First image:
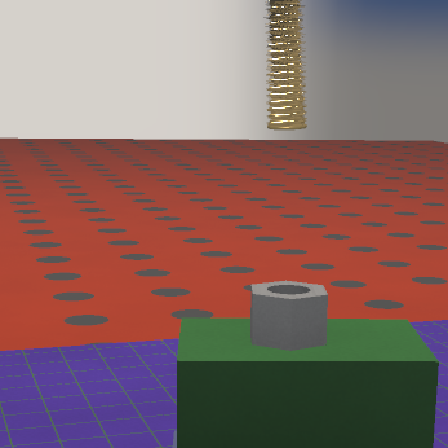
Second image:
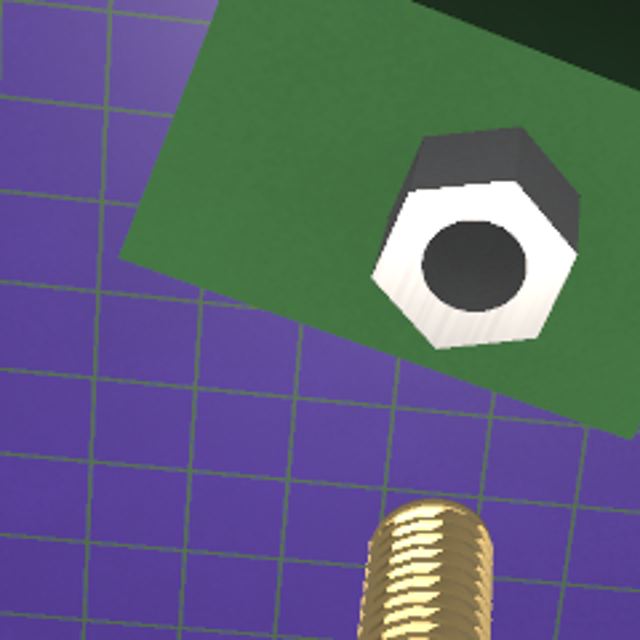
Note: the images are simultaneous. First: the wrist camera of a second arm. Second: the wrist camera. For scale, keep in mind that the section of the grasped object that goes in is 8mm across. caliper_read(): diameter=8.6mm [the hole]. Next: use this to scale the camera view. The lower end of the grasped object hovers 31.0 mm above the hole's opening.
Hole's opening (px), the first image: x=288, y=289
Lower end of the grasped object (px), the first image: x=287, y=128
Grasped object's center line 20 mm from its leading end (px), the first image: x=284, y=18
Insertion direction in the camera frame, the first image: [-0.03, 0.96, 0.27]
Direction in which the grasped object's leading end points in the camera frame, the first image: [0.02, 0.95, 0.31]
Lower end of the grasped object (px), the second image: x=431, y=546
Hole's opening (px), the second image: x=474, y=266
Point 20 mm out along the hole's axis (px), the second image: x=449, y=410
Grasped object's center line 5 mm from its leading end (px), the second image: x=427, y=599
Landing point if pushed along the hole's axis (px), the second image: x=474, y=293
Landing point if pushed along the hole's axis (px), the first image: x=283, y=286
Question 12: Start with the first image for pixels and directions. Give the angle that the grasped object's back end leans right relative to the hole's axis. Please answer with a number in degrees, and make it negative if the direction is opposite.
-3
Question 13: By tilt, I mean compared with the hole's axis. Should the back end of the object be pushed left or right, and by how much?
Right, 3°
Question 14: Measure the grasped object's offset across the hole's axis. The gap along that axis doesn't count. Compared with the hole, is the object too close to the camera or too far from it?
Too far
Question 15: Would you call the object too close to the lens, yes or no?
No
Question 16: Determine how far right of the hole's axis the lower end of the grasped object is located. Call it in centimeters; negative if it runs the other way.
-0.11
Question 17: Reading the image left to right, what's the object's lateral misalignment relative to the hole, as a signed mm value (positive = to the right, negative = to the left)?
-1.1 mm
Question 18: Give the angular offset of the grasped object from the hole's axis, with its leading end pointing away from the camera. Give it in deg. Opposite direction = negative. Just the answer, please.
2
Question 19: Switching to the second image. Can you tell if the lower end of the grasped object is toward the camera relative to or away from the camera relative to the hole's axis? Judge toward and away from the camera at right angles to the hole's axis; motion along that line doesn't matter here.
Away
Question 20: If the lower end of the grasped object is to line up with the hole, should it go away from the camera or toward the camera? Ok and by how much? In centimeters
Toward, 0.25 cm
